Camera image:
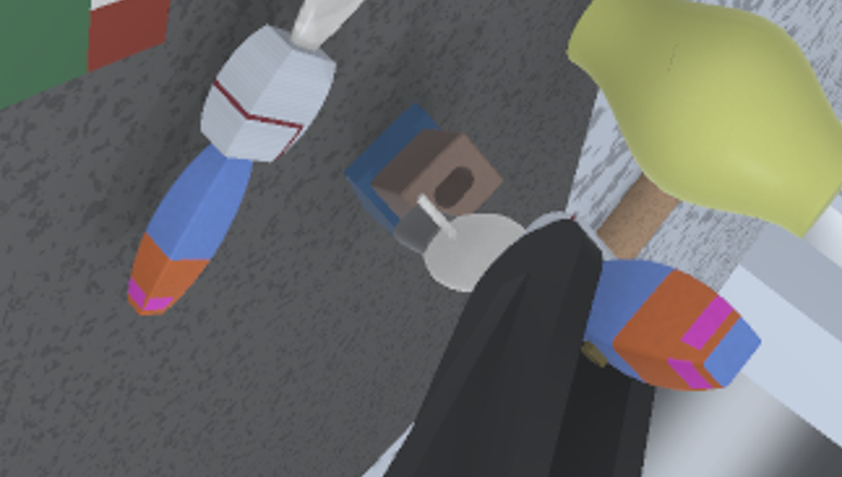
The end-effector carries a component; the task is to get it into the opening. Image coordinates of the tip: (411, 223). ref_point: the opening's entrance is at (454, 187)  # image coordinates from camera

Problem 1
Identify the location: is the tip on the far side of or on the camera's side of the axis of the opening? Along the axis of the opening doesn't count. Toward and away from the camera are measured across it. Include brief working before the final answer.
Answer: Tip at (411, 223), opening at (454, 187)
Gap along the axis ≈ 5.1 mm
Pushed straight in, it lands at (401, 219)
Its miss has a component of 41.0 px towards the camera
Scale that way ≈ 6.0 px/mm
Offset = 41.0 / 6.0 = 6.8 mm
=> Camera's side
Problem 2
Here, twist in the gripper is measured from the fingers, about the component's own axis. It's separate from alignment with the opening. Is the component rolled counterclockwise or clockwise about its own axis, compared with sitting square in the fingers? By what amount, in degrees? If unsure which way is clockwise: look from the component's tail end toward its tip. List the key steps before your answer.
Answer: Across its tip, its midline runs from (396, 240) to (427, 207)
Square in the fingers, that would run from (396, 240) to (427, 207)
So it's rolled about 0°
=> 0°
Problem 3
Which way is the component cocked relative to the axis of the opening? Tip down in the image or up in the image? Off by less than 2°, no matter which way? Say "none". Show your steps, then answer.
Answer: Tip at (411, 223)
50 mm back along its center line: (556, 284)
If it were straight, that would be at (558, 280)
The difference has a component of 4.6 px down in the image
At about 9.64 px/mm, that's 4.6 / 9.64 = 0.5 mm
Its tail end leans asin(0.5 / 50) = 1° that way, so its tip points up in the image
=> none
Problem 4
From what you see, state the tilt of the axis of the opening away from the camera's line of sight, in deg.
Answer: 21°
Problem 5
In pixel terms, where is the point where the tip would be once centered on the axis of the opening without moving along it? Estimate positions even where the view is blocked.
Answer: (465, 190)
